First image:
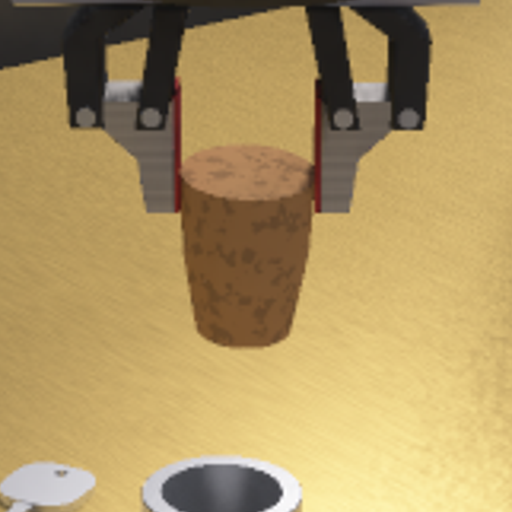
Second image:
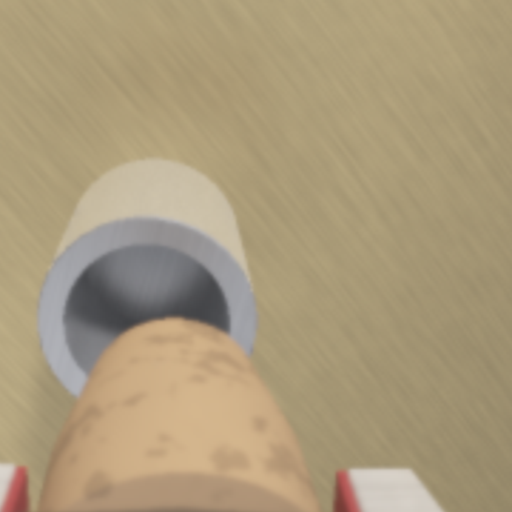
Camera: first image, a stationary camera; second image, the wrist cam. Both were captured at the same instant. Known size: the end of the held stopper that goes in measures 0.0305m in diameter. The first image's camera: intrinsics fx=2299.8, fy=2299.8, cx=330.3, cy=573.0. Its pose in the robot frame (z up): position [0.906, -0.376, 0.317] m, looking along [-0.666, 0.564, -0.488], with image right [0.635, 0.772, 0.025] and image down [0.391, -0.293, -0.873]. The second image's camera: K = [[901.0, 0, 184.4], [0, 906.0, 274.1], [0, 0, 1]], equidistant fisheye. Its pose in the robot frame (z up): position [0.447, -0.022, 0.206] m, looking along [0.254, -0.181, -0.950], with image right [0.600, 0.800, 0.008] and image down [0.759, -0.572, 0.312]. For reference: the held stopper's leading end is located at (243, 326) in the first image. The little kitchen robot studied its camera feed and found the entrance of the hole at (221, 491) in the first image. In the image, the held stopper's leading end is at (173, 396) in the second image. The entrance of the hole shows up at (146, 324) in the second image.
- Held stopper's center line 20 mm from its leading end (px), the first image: (245, 252)
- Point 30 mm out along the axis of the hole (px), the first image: (222, 382)
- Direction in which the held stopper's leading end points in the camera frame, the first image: [-0.05, 0.83, 0.55]
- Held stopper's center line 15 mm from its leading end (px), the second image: (175, 457)
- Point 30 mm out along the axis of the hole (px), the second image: (140, 396)
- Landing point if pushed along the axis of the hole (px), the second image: (174, 293)
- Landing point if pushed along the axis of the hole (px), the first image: (242, 480)
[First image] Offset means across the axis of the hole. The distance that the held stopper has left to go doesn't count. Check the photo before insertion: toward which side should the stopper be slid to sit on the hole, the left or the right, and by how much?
The left, 5 mm
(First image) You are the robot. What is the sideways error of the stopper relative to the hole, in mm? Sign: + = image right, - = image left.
+5 mm
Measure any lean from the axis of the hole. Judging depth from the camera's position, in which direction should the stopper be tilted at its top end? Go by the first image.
Away from the camera's position
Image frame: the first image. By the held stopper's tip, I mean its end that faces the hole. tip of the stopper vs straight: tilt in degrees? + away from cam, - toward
+4°
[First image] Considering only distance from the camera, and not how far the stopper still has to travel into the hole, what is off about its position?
It is too far from the camera
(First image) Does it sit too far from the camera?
Yes.
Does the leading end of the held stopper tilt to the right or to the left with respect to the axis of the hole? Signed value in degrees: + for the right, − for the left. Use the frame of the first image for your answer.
-1
